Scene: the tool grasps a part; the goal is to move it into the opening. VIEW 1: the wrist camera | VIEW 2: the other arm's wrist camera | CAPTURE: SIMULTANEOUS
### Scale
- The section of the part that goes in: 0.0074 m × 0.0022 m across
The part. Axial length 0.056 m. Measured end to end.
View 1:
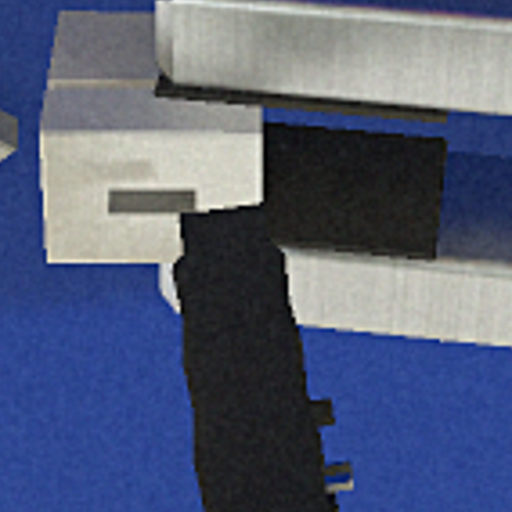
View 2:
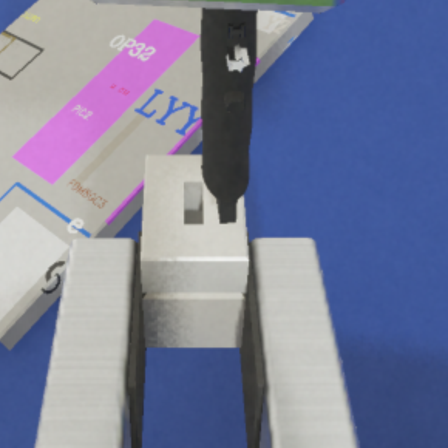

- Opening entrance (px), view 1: [151, 201]
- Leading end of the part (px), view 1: [221, 218]
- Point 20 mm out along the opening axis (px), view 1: [141, 341]
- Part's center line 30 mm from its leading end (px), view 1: [259, 462]
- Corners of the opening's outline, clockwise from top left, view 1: [107, 188], [195, 189], [195, 214], [108, 214]
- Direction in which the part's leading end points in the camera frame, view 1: [-0.12, -0.56, 0.82]
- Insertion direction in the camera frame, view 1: [-0.02, -0.55, 0.84]
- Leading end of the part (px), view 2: [224, 201]
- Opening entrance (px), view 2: [193, 202]
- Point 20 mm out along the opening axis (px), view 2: [195, 101]
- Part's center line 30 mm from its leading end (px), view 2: [228, 38]
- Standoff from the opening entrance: 8 mm
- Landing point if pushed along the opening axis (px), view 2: [222, 238]
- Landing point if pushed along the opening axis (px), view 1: [222, 166]

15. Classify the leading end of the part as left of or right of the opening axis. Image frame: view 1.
Right

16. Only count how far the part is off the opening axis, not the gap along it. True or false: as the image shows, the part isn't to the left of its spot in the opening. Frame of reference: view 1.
True

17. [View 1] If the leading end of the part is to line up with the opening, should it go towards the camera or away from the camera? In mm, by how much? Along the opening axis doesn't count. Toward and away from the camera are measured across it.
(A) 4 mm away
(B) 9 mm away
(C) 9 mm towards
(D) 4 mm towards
A

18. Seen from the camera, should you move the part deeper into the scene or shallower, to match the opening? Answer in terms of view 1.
Deeper

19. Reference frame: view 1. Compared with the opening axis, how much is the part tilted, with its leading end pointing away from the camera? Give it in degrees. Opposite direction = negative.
-1.1

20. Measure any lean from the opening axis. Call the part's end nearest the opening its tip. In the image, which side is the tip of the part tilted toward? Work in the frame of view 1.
Left

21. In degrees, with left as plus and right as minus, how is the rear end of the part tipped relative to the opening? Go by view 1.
-5.9°

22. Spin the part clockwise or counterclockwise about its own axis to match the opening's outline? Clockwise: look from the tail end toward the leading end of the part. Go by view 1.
Clockwise

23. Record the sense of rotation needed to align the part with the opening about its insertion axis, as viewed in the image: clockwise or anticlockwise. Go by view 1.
clockwise

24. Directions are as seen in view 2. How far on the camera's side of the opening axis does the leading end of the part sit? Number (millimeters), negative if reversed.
+6

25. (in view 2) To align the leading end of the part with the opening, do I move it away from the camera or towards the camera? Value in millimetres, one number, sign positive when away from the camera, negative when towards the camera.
+6
